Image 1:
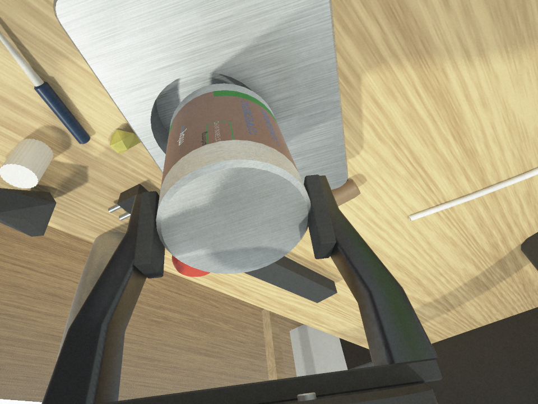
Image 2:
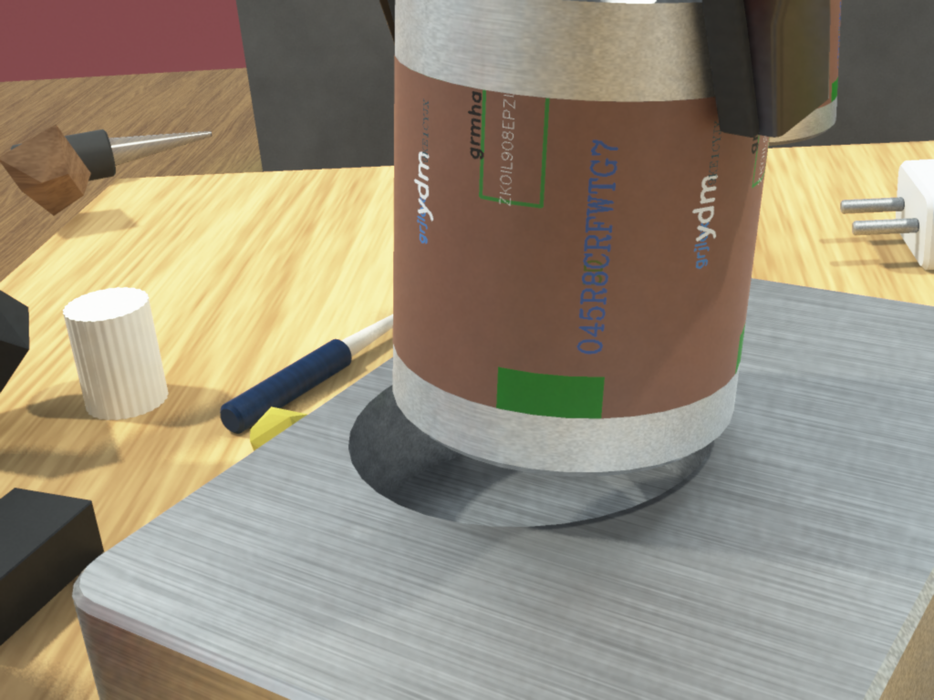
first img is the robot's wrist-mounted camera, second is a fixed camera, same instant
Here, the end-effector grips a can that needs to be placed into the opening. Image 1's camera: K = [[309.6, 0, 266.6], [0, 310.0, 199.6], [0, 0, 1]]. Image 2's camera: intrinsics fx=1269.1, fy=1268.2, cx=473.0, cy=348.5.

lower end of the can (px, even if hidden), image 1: [224, 135]
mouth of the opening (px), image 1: [211, 129]
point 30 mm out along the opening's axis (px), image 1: [210, 158]
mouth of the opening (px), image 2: [530, 424]
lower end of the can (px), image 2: [561, 397]
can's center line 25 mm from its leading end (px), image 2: [569, 275]
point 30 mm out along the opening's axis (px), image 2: [520, 285]
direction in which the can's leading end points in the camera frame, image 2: [-0.03, 0.91, 0.41]
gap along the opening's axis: 0.0088 m
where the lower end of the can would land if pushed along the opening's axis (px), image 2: [563, 436]
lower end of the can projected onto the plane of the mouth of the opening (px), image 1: [224, 127]
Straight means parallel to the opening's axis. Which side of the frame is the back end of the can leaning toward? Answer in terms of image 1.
Right
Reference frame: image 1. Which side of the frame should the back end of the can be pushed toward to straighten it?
Left
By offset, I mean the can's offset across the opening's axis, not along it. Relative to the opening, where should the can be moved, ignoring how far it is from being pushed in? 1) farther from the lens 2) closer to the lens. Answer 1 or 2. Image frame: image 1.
1
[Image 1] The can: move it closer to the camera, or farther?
Farther
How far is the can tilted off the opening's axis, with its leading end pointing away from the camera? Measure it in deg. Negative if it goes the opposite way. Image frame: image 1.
6
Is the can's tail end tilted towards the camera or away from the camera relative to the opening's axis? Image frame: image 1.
towards
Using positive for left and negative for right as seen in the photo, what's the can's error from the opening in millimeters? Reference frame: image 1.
-8.4 mm
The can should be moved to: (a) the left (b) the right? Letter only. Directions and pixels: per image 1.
a
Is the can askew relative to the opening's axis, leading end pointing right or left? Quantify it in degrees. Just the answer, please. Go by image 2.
left, 6°
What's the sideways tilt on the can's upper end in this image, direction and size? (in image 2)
Right, 6°
